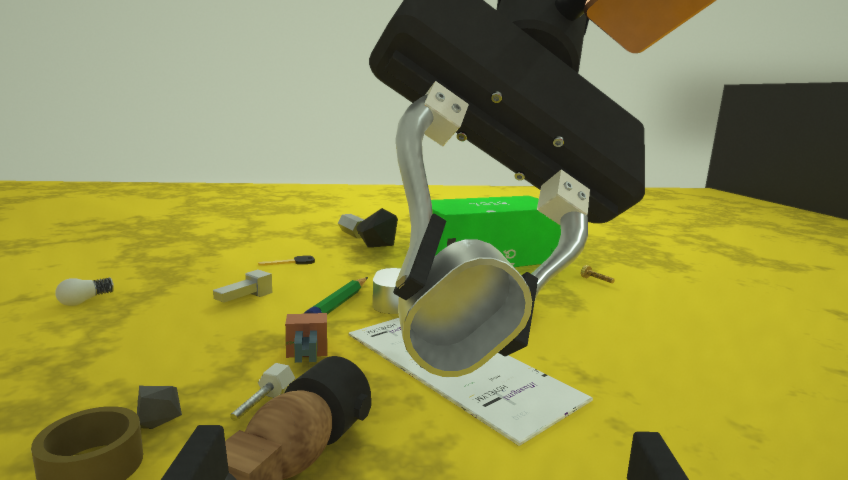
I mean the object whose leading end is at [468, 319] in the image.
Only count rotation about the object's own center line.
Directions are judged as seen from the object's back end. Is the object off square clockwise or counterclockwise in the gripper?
Counterclockwise
